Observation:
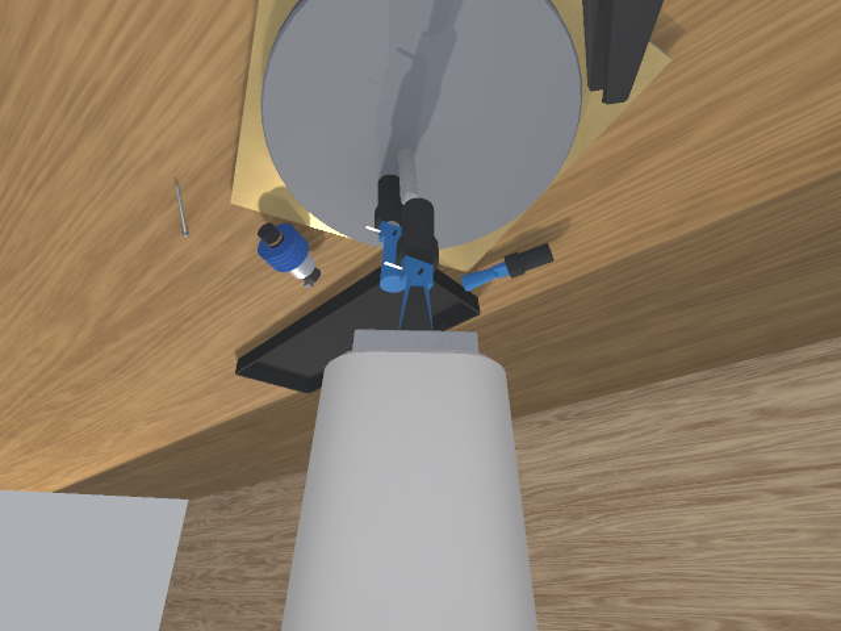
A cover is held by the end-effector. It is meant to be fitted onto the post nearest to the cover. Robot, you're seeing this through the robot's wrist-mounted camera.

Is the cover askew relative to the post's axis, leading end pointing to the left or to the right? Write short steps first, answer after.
Leading end at (418, 210)
30 mm back along its center line: (417, 261)
If it were straight, that would be at (423, 264)
The difference has a component of 5.6 px to the left
At about 2.56 px/mm, that's 5.6 / 2.56 = 2.2 mm
Its rear end leans asin(2.2 / 30) = 4° that way, so its leading end points to the right
Answer: Right

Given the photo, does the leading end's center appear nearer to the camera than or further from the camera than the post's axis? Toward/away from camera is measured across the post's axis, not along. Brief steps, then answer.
Leading end at (418, 210), post at (409, 199)
Gap along the axis ≈ 9.7 mm
Pushed straight on, it lands at (416, 194)
Its miss has a component of 4.1 px nearer to the camera
Scale that way ≈ 1.76 px/mm
Offset = 4.1 / 1.76 = 2.3 mm
Answer: Nearer

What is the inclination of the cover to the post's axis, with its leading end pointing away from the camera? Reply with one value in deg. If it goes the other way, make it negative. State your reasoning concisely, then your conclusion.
If it were straight, the cover would be seen about 43° from end-on
It's seen about 40° from end-on
Its rear end leans 43 - 40 = 3° nearer to the camera, so its leading end points further from the camera
Answer: 3

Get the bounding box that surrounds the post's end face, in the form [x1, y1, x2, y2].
[400, 192, 418, 206]

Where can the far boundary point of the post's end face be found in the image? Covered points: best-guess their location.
(410, 206)

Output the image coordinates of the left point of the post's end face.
(400, 200)

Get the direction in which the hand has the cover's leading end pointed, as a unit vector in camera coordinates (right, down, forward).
[0.01, -0.83, 0.56]
